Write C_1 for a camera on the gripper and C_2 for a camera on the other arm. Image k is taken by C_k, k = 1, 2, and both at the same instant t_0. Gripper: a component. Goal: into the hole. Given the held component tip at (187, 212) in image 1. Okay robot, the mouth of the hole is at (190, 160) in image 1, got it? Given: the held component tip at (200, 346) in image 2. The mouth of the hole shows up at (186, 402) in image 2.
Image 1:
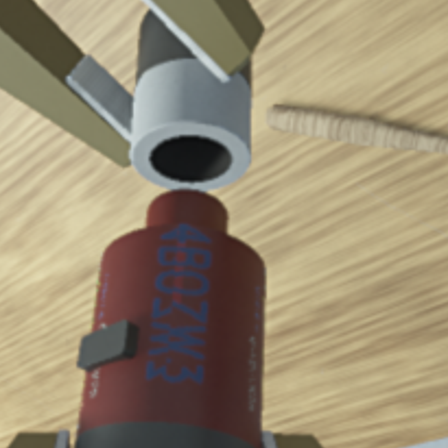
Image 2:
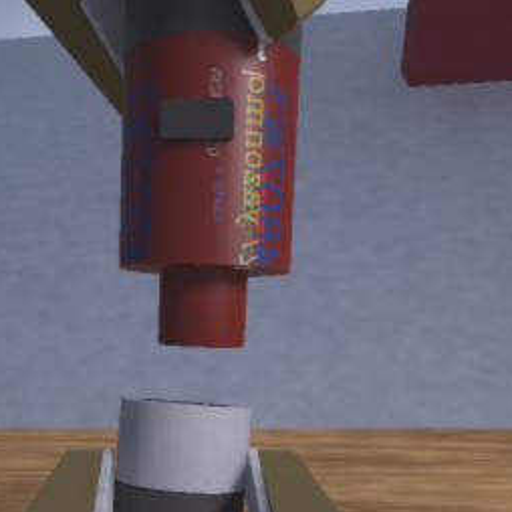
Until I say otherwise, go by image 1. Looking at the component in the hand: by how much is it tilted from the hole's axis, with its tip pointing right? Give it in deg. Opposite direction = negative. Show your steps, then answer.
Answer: Tip at (187, 212)
50 mm back along its center line: (172, 395)
If it were straight, that would be at (181, 403)
The difference has a component of 8.8 px left
At about 4.43 px/mm, that's 8.8 / 4.43 = 2.0 mm
Its back end leans asin(2.0 / 50) = 2° that way, so its tip points right
Answer: 2
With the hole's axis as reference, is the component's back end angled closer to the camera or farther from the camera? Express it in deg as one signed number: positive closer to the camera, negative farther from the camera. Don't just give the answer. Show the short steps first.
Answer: Tip at (187, 212)
50 mm back along its center line: (172, 395)
If it were straight, that would be at (181, 403)
The difference has a component of 5.7 px closer to the camera
At about 1.27 px/mm, that's 5.7 / 1.27 = 4.5 mm
Its back end leans asin(4.5 / 50) = 5° that way, so its tip points farther from the camera
Answer: 5
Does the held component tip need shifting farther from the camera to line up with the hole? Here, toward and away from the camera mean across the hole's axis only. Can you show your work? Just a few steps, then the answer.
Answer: Image 1: tip at (187, 212), hole at (190, 160)
Image 2: tip at (200, 346), hole at (186, 402)
Let g be the gap along the axis, d the offset away from image 1's camera, and s the offset to the right in image 1
s ≈ -0.2 mm
In image 1 it looks 12.9 mm out along the axis: 0.82 g + 0.57 d = 12.9
In image 2 it looks 2.4 mm across the axis (right is positive): 0.78 d - 0.63 s = 2.4
Solving: g = 13.7 mm, d = 2.9 mm
Answer: no
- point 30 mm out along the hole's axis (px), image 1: (186, 265)
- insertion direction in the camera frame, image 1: [0.05, -0.94, 0.34]
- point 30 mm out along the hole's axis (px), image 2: (196, 275)
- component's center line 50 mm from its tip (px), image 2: (209, 128)
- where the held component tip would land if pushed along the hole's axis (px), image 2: (196, 403)
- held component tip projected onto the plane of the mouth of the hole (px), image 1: (189, 166)
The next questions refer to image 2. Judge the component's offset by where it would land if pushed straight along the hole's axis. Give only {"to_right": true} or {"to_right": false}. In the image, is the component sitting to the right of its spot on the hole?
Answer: {"to_right": true}
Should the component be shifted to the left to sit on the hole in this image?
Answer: Yes
